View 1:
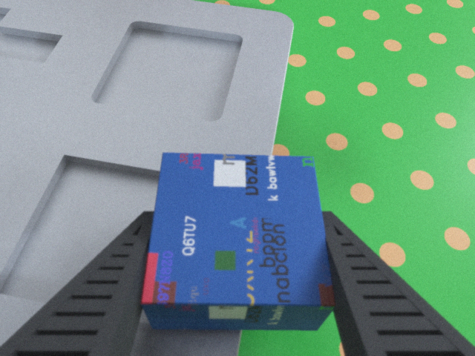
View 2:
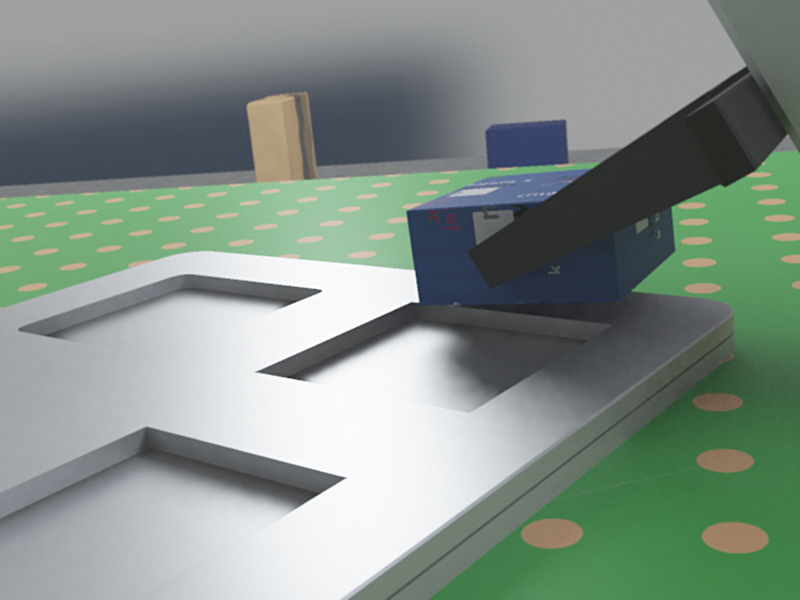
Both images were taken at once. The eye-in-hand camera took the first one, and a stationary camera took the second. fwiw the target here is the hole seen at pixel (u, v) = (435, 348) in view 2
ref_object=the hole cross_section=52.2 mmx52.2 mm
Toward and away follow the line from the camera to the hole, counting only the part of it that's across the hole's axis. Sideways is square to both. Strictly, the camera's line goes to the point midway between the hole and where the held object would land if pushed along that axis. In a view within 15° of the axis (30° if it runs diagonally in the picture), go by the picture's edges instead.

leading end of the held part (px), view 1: (235, 254)
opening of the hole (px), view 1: (105, 229)
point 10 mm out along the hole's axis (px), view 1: (96, 215)
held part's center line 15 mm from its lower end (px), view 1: (237, 231)
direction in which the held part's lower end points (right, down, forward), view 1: [-0.05, 0.59, 0.81]
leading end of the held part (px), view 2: (551, 278)
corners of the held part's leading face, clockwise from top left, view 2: (419, 306), (498, 259), (675, 252), (620, 302)
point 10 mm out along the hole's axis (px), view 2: (431, 300)
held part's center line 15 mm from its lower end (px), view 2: (544, 214)
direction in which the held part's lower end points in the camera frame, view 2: [0.14, 0.97, 0.22]
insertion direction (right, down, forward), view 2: [0.10, 0.96, 0.27]
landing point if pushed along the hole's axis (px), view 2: (552, 291)
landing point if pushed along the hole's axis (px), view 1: (235, 257)
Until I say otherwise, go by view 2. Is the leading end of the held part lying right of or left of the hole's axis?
right
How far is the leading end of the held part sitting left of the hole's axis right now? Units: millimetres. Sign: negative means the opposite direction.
-26.0
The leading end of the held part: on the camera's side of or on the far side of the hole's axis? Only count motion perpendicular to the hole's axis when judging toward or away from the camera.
far side
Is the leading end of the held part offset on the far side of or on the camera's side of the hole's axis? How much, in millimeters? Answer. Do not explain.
35.8 mm to the far side
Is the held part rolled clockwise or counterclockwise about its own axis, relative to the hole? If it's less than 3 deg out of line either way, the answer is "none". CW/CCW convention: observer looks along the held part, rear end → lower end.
counterclockwise
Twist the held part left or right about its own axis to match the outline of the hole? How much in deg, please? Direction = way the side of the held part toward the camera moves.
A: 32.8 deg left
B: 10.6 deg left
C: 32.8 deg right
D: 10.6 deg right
B
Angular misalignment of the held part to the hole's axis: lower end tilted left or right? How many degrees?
2.7 deg right
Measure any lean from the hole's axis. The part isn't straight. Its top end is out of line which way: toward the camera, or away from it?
away
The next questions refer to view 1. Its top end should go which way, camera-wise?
Toward the camera.
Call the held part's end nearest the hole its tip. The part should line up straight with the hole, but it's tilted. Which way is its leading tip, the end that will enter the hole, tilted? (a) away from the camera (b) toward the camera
b
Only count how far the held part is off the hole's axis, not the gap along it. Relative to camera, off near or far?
Near
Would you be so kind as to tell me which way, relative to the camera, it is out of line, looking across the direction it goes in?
Toward the camera
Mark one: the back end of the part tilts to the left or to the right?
right
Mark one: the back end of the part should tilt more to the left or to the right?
left
